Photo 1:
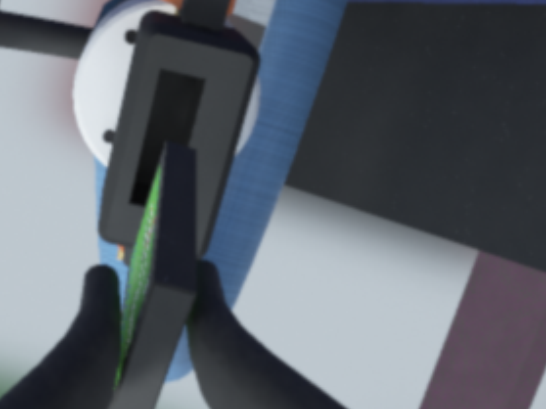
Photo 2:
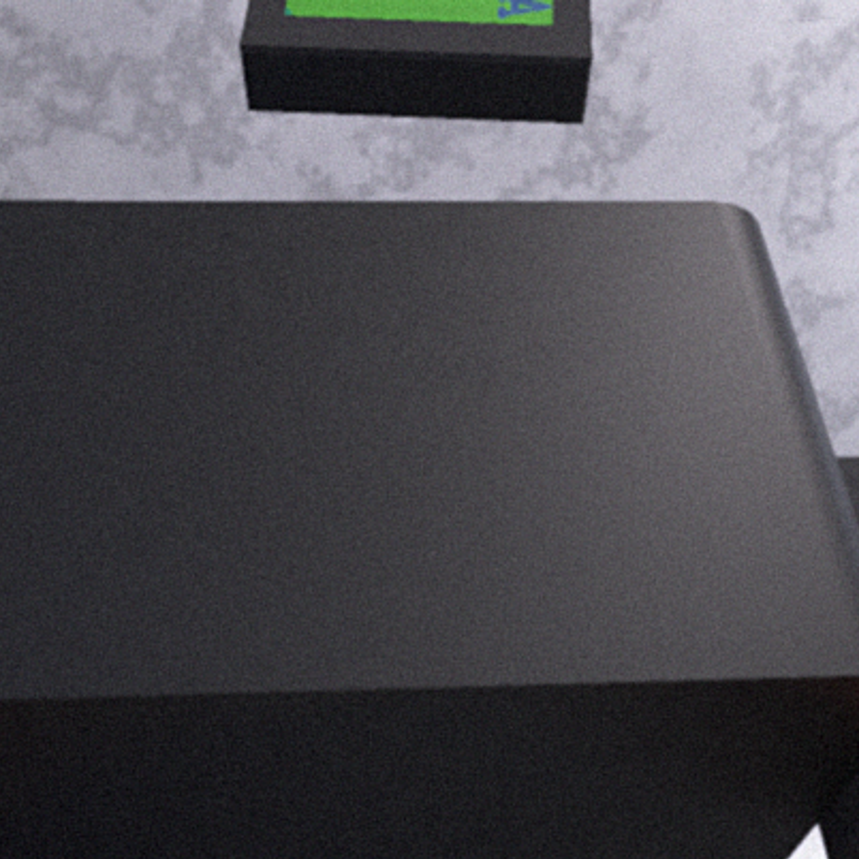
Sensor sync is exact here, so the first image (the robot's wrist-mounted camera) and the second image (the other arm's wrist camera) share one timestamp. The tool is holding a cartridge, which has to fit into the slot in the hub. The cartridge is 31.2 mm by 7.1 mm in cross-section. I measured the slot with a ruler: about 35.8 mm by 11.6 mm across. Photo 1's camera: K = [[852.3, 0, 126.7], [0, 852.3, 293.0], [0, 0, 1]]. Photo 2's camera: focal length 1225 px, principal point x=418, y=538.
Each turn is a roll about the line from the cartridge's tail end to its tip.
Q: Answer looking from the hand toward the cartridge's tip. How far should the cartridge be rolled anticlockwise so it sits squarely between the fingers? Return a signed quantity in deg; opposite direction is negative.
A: +18
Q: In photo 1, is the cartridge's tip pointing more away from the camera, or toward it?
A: away
